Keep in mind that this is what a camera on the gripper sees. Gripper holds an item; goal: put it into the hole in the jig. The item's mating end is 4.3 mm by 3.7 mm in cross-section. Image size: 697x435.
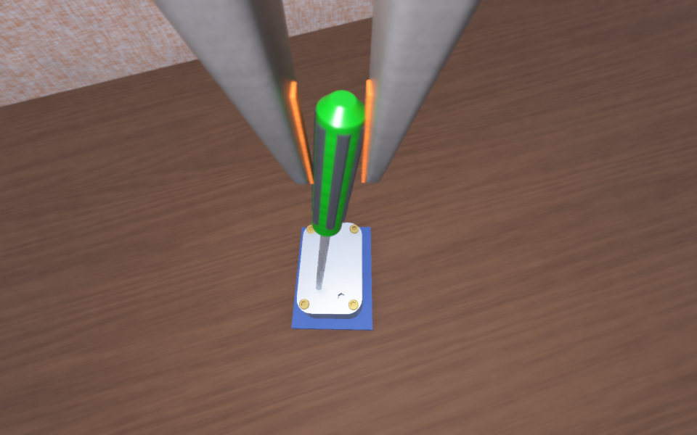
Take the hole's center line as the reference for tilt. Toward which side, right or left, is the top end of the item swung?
right

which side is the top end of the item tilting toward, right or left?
right

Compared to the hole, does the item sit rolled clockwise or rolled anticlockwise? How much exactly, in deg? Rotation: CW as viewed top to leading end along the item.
Can't tell exactly from this view: somewhere between 8 deg clockwise and 27 deg anticlockwise. I'd look again from closer, or from another side.

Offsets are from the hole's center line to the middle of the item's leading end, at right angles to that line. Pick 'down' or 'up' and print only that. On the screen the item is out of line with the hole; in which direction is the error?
up

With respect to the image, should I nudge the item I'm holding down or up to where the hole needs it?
down

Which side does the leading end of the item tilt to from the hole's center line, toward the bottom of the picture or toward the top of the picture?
down

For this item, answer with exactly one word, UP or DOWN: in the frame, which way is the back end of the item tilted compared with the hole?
UP
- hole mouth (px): [341, 296]
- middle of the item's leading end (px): [318, 287]
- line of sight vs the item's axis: 17 deg

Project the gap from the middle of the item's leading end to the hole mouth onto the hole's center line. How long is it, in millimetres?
Unclear when looking along the axis: about 0 to 14 mm. A side view would settle it.
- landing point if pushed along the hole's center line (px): [319, 288]
